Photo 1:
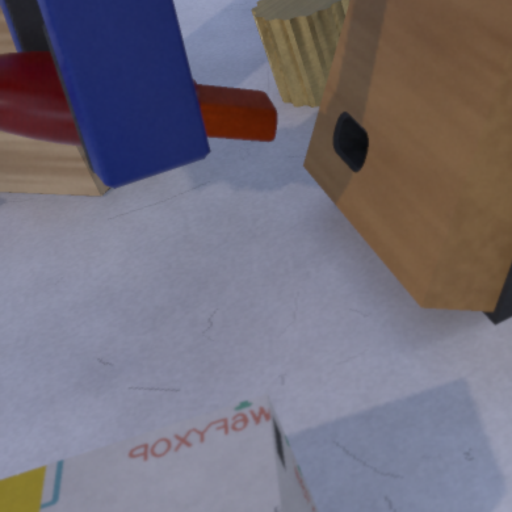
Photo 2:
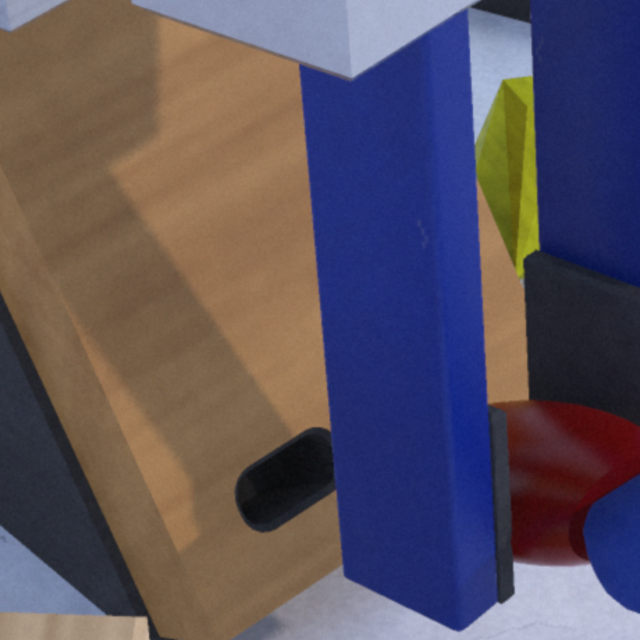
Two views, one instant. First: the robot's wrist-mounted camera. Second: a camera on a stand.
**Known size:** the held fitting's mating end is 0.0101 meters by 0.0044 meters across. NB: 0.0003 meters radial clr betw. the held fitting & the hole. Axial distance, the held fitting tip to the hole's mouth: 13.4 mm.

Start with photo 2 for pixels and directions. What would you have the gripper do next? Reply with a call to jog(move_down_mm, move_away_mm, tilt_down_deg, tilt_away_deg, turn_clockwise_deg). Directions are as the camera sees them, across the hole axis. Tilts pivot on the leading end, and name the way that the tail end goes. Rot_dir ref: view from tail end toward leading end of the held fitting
jog(4.0, -1.6, -9, 1, 0)

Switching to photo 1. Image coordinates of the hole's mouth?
[350, 141]

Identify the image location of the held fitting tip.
[268, 116]

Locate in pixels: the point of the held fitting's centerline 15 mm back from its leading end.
[141, 104]

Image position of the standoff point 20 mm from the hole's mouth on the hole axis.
[205, 117]

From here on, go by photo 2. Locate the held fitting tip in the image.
[396, 437]

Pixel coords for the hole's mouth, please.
[290, 479]

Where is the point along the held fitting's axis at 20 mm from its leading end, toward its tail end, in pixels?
[536, 480]

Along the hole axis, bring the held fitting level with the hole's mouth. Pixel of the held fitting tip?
[308, 434]

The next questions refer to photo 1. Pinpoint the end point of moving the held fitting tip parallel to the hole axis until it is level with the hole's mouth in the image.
[364, 133]

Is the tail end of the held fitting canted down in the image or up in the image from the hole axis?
Down

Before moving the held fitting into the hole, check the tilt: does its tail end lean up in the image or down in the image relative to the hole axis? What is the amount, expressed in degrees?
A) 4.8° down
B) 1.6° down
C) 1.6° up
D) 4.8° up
A
